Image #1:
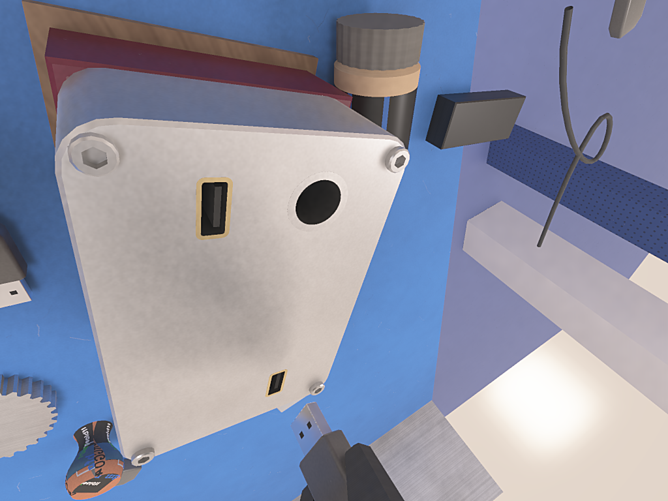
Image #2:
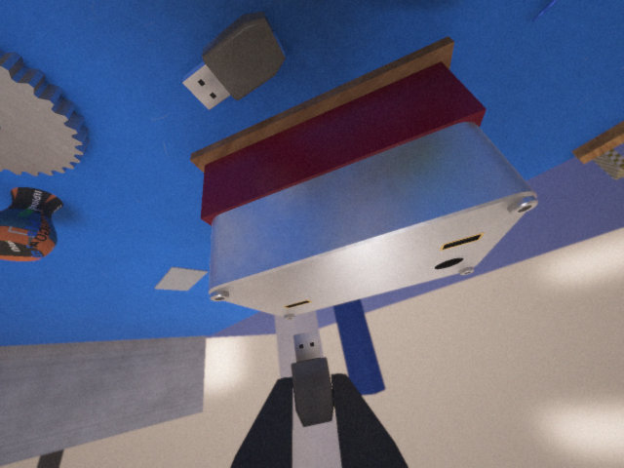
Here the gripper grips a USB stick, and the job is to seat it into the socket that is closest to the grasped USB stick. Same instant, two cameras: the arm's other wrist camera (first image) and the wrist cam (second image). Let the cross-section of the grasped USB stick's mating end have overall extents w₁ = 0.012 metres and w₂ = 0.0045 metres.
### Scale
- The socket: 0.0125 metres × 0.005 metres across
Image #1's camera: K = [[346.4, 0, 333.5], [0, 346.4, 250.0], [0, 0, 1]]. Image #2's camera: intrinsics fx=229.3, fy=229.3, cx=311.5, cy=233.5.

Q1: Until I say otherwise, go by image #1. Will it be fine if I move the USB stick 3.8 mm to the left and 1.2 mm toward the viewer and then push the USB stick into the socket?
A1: Not yet. Twist the USB stick 19° anticlockwise, as seen from its rear end. Then make that move, and guide it straight in.
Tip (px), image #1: (302,413)
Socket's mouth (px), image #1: (276,383)
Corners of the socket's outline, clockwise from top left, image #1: (272,375), (285,370), (280,390), (267,395)
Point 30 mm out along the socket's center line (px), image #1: (314,464)
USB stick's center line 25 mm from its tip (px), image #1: (340,488)
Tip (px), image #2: (305,333)
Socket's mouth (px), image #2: (297,304)
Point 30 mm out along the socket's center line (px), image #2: (307,370)
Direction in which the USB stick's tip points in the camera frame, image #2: [-0.16, -0.86, 0.48]
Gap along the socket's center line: 14.1 mm
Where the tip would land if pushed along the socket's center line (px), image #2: (300,305)
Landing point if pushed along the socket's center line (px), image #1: (286,379)
